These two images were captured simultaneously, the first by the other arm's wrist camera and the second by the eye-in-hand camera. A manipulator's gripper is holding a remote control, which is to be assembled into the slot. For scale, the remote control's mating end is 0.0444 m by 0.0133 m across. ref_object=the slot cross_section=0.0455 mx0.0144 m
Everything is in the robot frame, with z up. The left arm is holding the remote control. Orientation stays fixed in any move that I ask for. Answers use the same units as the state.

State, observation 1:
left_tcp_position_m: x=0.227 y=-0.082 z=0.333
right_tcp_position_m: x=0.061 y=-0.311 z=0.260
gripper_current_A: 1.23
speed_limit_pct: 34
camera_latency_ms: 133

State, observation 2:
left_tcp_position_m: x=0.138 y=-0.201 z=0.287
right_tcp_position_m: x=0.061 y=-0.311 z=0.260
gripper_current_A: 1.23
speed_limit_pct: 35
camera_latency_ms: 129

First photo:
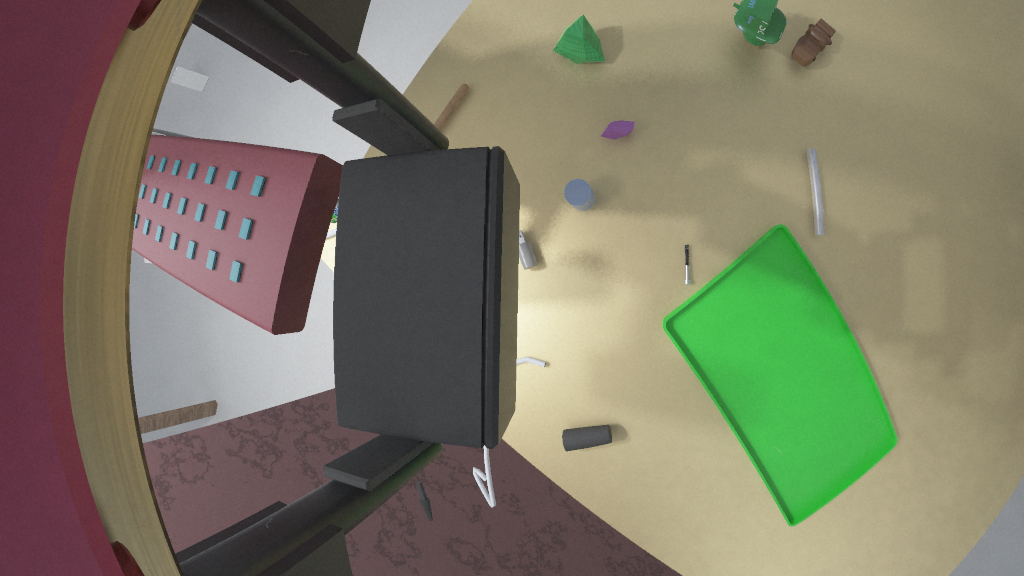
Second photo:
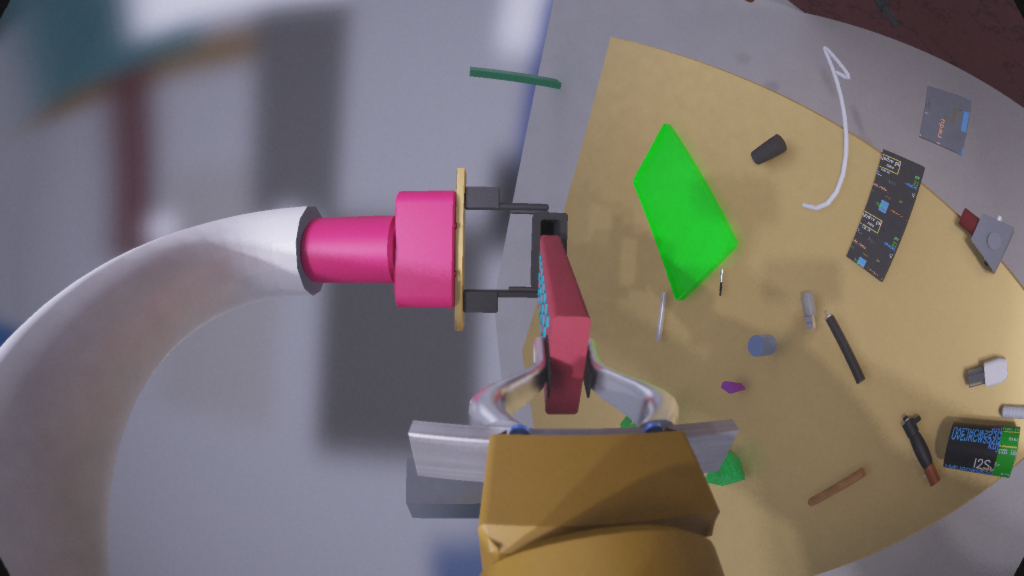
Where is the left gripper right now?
x=0.138 y=-0.201 z=0.287

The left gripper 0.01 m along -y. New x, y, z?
x=0.138 y=-0.211 z=0.287
